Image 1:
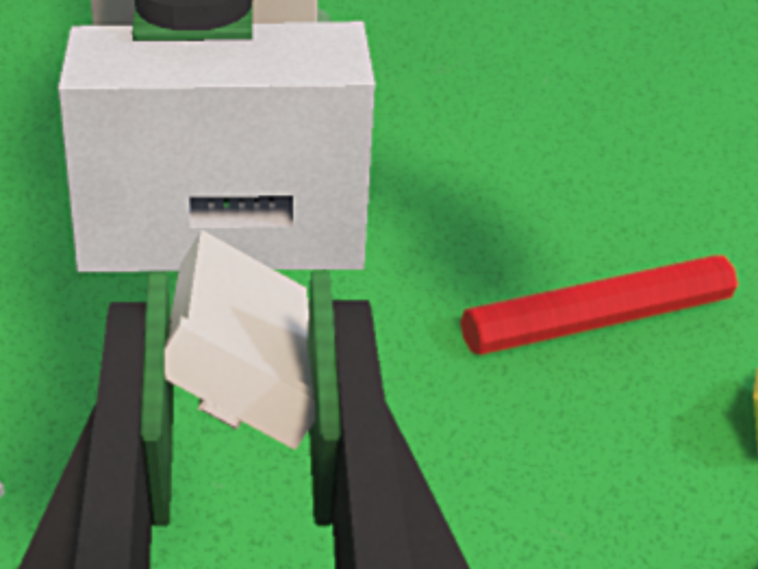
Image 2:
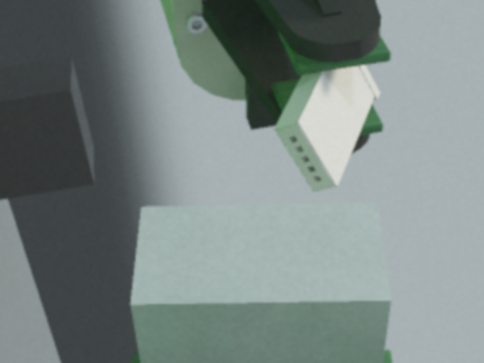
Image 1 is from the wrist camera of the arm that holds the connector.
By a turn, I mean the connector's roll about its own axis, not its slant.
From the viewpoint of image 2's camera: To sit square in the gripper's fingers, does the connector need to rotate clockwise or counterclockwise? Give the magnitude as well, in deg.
clockwise, 31°
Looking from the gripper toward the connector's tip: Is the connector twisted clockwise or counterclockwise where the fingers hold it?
clockwise
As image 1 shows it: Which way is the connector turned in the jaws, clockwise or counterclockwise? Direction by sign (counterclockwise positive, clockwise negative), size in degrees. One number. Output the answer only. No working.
-31
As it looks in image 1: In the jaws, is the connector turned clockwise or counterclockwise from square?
clockwise
